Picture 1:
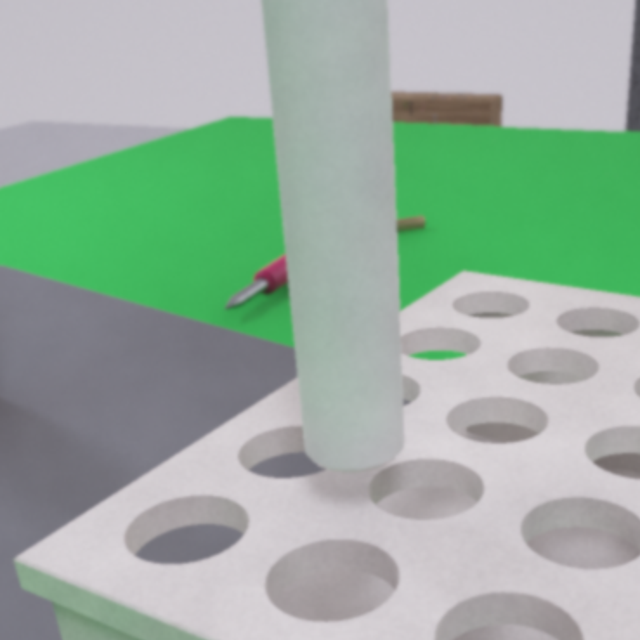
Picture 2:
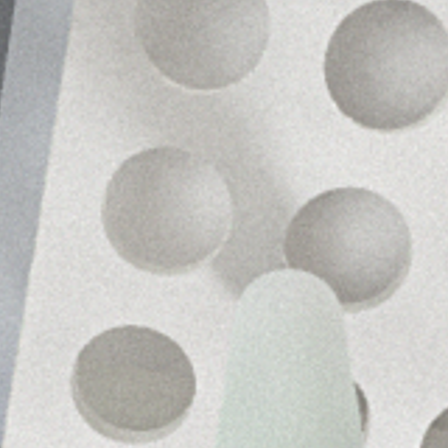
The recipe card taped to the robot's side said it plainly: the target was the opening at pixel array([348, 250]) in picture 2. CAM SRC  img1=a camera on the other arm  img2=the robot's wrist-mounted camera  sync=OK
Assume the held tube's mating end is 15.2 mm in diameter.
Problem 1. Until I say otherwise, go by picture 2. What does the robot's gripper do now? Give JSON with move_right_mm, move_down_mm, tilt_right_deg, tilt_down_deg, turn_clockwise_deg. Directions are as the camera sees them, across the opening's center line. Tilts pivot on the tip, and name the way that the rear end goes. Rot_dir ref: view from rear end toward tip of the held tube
{"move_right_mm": 8.7, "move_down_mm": -7.6, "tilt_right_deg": 0, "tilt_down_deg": 0, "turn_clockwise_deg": 0}
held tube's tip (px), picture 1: (355, 449)
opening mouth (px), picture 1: (426, 487)
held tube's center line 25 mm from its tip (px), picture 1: (344, 293)
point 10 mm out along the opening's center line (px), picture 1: (424, 433)
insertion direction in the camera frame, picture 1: [0.03, 0.88, 0.47]
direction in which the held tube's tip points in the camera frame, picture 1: [0.03, 0.88, 0.47]
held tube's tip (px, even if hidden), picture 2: (288, 320)
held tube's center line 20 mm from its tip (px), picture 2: (288, 364)
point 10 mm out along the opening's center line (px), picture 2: (351, 266)
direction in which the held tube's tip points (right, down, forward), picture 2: [-0.01, -0.27, 0.96]
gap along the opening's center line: 10.0 mm
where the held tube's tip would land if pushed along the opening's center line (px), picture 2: (288, 302)
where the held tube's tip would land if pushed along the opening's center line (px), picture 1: (359, 504)

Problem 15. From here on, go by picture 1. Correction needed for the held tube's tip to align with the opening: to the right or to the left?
right

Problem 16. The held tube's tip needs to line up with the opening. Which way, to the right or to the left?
right
